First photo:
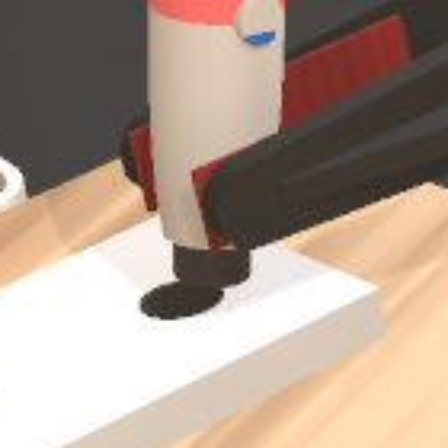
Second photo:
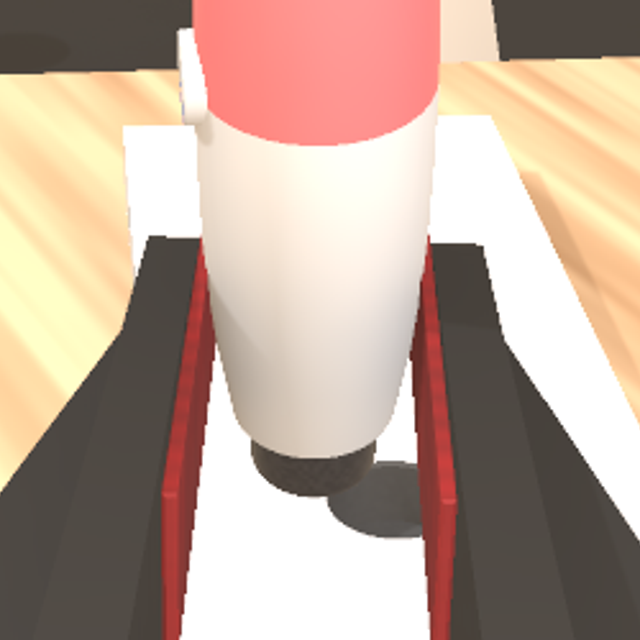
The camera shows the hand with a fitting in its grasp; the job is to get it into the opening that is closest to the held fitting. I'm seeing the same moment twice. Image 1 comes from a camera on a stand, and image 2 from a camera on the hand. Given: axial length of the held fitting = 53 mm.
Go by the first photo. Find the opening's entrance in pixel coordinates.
x=181, y=299
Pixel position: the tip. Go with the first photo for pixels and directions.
x=212, y=275
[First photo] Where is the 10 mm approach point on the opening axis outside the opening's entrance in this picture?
x=167, y=222
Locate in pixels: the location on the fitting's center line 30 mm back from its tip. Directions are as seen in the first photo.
x=216, y=26
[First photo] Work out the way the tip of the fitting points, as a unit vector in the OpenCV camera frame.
[-0.07, 0.94, 0.33]
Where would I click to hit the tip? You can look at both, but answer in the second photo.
x=313, y=454
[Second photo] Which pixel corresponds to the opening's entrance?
x=394, y=498
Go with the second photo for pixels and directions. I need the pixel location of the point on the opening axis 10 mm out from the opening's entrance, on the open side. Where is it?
x=399, y=382
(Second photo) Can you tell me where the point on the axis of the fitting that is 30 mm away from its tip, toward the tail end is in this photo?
x=316, y=109
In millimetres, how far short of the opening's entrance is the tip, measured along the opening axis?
5 mm
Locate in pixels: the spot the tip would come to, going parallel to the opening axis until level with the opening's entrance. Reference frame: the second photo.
x=312, y=509
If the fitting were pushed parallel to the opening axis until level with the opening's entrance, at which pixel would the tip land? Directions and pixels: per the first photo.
x=218, y=311
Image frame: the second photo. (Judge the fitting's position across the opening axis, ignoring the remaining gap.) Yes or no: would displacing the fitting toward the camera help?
No
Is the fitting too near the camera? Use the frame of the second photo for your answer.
Yes
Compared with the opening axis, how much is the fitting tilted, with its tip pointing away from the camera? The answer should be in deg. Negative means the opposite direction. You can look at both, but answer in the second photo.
11
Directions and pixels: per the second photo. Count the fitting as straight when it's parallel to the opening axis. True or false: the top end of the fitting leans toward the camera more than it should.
True
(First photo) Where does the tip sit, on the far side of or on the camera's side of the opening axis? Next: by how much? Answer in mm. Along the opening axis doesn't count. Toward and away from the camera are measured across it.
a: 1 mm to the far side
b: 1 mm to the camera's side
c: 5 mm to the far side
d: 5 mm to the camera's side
d
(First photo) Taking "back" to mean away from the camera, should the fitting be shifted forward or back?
back
